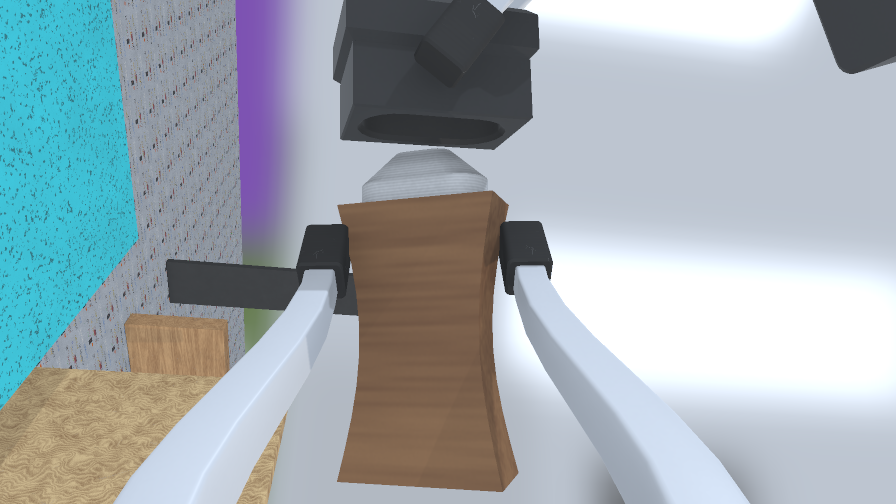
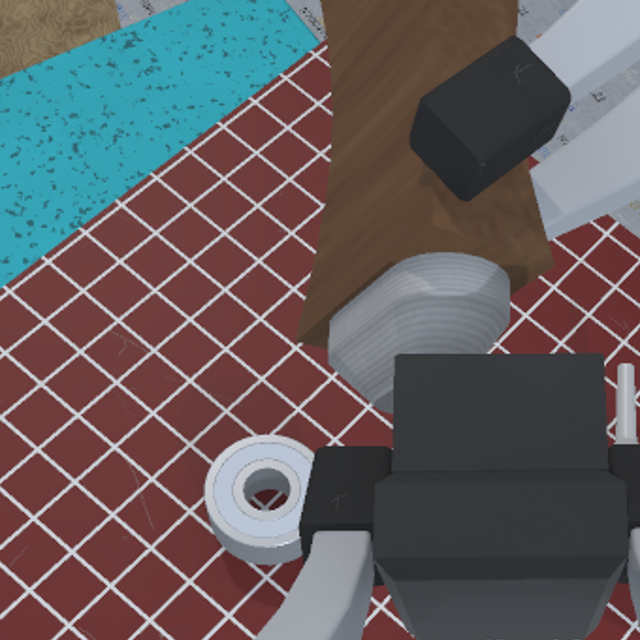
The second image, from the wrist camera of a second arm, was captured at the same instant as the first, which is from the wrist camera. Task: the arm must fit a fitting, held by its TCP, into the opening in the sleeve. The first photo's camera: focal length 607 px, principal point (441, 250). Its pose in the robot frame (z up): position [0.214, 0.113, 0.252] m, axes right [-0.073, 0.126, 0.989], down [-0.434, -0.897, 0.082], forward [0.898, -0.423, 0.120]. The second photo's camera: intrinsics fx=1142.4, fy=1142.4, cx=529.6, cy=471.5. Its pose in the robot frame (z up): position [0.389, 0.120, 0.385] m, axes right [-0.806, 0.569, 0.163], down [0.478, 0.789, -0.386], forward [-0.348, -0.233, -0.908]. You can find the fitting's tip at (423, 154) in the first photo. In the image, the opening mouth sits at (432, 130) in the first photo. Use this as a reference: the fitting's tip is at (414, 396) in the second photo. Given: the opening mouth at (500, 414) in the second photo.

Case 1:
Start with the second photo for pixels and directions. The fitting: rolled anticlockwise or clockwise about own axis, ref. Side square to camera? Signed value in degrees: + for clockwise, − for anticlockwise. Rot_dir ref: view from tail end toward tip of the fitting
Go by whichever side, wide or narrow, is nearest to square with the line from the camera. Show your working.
Across its tip, its midline runs from (390, 390) to (438, 401)
Square to the camera, that would run from (387, 395) to (442, 397)
So it's rolled about 29° anticlockwise
Final answer: -29
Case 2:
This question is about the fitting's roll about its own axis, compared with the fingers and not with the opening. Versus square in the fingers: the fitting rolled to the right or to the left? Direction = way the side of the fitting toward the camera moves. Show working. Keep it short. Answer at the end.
Across its tip, its midline runs from (390, 390) to (438, 401)
Square in the fingers, that would run from (387, 394) to (441, 398)
So it's rolled about 19° to the right
Final answer: Right
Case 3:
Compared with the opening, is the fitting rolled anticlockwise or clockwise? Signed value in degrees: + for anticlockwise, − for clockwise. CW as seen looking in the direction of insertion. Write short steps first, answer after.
Across its tip, its midline runs from (390, 390) to (438, 401)
Matched to the opening, that would run from (387, 396) to (442, 396)
So it's rolled about 34° anticlockwise
Final answer: 34
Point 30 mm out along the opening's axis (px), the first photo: (435, 270)
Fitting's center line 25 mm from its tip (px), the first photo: (425, 262)
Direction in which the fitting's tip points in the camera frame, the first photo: [-0.02, -0.99, 0.13]
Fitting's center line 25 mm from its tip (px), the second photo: (417, 211)
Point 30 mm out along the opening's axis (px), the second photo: (498, 193)
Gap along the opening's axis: 2.2 mm
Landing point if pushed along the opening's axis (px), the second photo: (414, 413)
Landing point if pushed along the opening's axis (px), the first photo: (423, 144)
